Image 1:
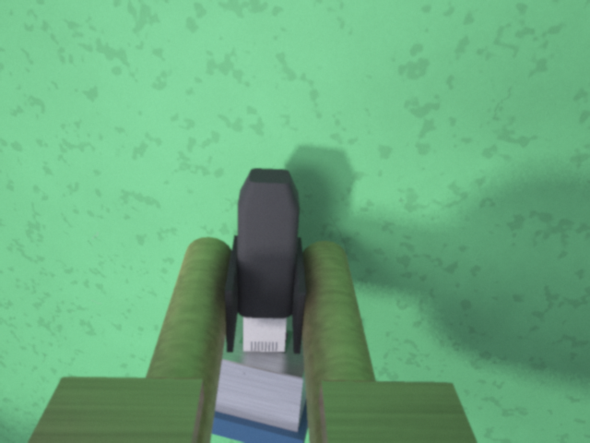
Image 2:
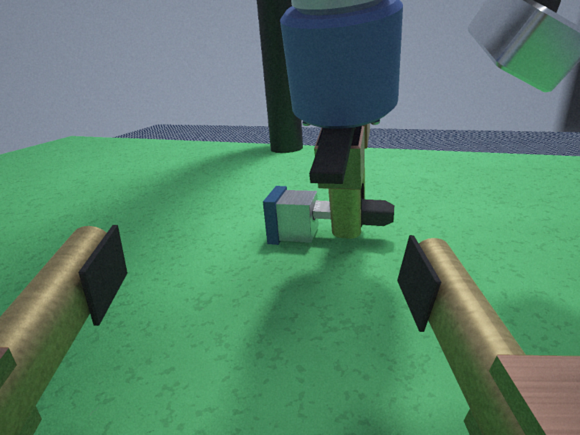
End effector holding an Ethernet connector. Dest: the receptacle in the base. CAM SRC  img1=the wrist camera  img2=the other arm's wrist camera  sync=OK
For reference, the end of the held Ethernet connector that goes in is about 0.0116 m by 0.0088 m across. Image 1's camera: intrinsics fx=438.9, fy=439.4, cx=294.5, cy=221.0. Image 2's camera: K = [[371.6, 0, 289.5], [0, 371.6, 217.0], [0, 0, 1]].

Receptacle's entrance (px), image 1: (266,337)
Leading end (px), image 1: (264,343)
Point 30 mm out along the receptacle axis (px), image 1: (270,253)
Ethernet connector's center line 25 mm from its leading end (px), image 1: (266,273)
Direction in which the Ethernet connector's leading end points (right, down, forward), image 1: [-0.06, 0.87, 0.49]
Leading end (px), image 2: (314,209)
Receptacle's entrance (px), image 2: (314,213)
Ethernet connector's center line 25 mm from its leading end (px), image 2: (351,211)
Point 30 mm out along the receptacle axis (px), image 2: (358,215)
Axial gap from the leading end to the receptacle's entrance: 0 mm
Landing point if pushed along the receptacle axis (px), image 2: (314,209)
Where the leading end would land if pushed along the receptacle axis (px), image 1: (264,344)

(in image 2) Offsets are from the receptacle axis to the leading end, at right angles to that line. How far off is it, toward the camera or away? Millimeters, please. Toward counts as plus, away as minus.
+1 mm

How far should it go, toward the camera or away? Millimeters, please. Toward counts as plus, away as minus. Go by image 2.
-1 mm

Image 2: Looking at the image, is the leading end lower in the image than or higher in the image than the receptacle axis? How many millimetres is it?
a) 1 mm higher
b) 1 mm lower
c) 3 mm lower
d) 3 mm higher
d

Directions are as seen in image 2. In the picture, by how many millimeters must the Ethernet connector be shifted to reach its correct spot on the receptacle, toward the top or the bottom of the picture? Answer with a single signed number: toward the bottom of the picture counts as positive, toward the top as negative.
+3 mm

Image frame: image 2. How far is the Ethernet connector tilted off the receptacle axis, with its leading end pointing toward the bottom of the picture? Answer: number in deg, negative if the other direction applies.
-1

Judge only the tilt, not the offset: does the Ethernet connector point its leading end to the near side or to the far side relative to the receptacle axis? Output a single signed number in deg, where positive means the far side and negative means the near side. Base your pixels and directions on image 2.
-1

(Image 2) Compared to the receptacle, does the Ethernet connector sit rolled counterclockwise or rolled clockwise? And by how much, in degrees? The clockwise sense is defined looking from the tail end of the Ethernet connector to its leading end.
Counterclockwise, 15°

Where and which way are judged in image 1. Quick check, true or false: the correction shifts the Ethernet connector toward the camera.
False

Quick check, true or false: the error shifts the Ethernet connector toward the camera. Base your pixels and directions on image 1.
True
